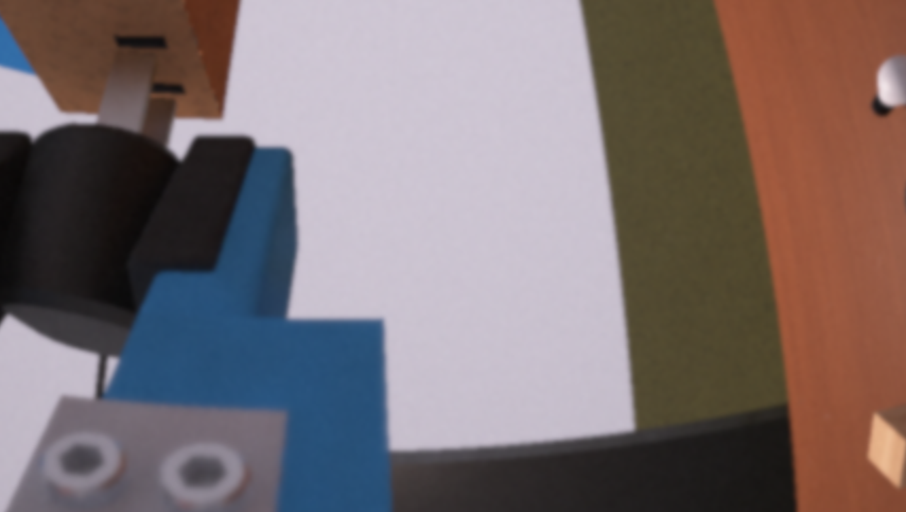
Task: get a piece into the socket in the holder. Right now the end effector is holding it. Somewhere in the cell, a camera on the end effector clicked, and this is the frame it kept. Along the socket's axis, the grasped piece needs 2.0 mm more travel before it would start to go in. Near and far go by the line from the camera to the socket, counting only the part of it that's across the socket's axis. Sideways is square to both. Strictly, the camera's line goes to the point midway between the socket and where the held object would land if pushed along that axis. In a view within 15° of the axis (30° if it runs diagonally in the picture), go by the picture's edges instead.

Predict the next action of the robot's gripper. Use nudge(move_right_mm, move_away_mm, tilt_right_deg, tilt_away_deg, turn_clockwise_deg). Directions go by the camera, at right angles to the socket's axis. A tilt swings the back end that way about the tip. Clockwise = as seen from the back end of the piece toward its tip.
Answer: nudge(0.0, 0.1, 2, -1, 0)
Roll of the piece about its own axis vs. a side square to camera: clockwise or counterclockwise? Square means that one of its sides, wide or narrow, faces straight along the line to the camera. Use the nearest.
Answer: Counterclockwise
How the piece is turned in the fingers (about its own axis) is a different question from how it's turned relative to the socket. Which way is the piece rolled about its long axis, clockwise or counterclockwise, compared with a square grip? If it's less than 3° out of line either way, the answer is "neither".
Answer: neither
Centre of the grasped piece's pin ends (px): (148, 77)
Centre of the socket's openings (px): (151, 66)
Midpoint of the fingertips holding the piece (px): (118, 196)
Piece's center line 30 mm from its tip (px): (104, 267)
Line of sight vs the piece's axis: 61°
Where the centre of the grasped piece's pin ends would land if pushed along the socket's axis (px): (150, 66)
